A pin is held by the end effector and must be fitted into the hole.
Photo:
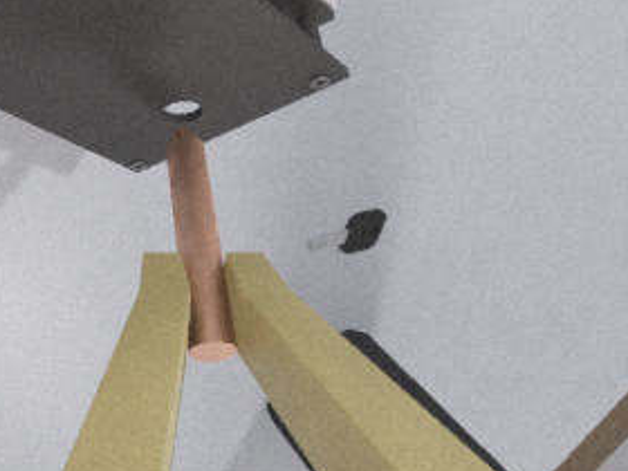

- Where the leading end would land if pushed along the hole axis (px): (181, 115)
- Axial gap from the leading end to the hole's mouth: 5 mm
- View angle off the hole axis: 58 deg
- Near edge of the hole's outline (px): (181, 101)

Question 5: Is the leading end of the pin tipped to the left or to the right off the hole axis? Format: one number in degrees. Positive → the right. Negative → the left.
-2

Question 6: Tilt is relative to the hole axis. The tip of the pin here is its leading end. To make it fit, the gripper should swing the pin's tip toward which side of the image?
Right
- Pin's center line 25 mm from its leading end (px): (192, 206)
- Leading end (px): (182, 130)

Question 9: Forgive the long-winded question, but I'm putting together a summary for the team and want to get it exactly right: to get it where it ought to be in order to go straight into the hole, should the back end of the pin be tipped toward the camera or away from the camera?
Away
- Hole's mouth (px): (182, 112)
